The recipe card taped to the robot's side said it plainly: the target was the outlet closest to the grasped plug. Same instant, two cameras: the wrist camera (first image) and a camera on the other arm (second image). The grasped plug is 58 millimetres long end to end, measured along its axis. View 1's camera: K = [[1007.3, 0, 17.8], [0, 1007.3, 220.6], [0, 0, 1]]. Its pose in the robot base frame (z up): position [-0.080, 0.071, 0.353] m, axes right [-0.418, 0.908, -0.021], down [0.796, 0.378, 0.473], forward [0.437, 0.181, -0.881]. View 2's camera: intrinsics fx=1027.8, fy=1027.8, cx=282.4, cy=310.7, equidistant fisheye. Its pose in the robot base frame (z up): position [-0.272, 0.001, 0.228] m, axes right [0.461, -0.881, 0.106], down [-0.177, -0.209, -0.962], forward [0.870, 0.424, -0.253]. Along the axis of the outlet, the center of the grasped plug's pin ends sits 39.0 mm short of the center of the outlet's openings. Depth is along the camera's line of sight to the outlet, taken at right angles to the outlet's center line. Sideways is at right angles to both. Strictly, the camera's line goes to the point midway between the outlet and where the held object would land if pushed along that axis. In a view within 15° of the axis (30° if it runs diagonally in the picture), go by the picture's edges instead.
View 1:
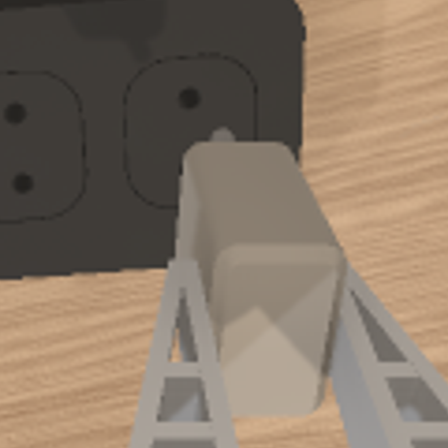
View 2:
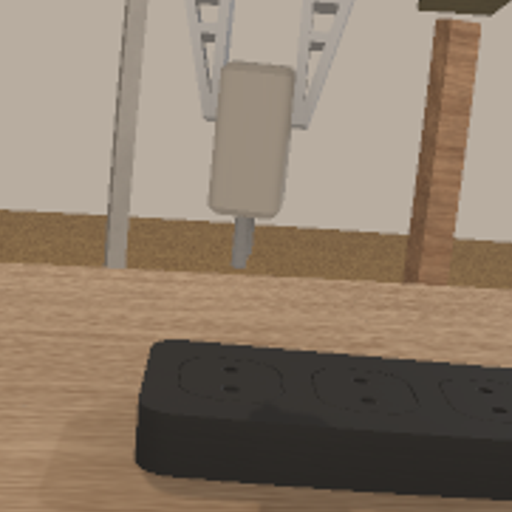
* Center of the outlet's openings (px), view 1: [190, 134]
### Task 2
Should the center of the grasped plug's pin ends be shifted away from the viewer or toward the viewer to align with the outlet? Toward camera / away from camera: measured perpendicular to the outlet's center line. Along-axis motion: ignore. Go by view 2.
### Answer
Away
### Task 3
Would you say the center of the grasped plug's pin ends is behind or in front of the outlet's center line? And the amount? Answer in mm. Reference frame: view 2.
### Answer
6.6 mm in front
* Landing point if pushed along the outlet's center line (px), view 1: [192, 109]
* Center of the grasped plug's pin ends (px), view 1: [217, 180]
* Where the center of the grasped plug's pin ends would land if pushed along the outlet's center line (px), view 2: [229, 385]
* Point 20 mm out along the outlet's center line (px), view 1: [202, 169]
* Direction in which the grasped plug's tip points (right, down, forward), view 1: [0.02, -0.47, 0.88]
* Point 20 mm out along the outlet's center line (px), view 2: [236, 316]
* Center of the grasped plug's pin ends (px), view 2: [241, 260]
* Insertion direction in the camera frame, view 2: [-0.11, 0.96, 0.25]
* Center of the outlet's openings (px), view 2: [230, 378]
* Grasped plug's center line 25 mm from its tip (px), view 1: [237, 239]
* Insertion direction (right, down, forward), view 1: [0.02, -0.47, 0.88]
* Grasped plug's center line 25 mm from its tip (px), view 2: [249, 176]
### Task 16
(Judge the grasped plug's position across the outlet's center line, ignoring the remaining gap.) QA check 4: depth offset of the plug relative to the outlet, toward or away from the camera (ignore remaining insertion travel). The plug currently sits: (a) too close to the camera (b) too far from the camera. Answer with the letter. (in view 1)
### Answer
a
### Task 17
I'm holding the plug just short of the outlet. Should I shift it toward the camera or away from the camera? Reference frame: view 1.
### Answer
I should shift it away from the camera.
